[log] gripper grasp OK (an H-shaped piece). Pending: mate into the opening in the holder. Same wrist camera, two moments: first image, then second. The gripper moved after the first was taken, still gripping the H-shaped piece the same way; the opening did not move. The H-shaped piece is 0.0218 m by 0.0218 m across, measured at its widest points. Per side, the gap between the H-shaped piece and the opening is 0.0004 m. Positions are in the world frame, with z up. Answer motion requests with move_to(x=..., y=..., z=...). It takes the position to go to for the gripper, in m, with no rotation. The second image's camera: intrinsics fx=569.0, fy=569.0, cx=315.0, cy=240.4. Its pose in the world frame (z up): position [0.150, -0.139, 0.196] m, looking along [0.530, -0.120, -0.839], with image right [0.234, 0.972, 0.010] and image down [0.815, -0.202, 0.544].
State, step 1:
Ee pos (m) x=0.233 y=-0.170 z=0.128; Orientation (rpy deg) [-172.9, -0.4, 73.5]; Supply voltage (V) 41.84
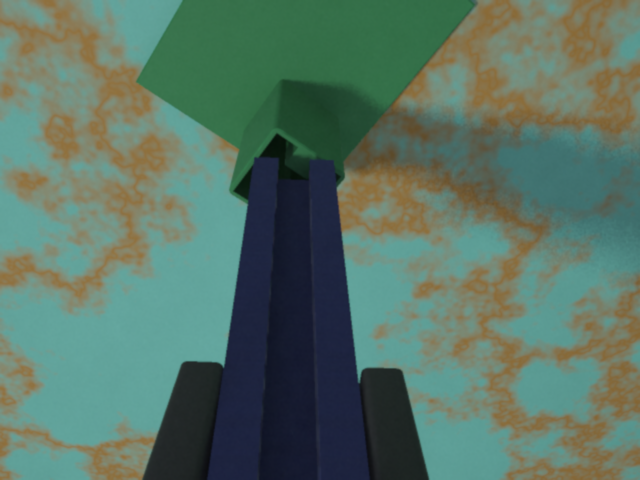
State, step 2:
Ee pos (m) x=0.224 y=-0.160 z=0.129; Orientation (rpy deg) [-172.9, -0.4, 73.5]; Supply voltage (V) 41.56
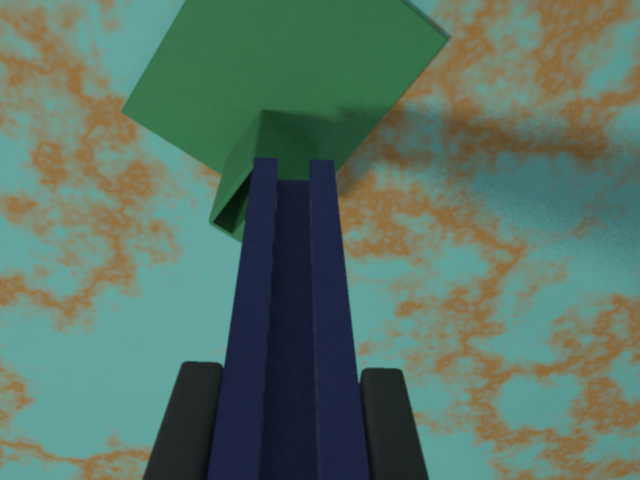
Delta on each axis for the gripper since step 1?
x=-0.009 y=0.010 z=0.001
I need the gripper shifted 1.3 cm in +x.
move_to(x=0.237, y=-0.160, z=0.129)
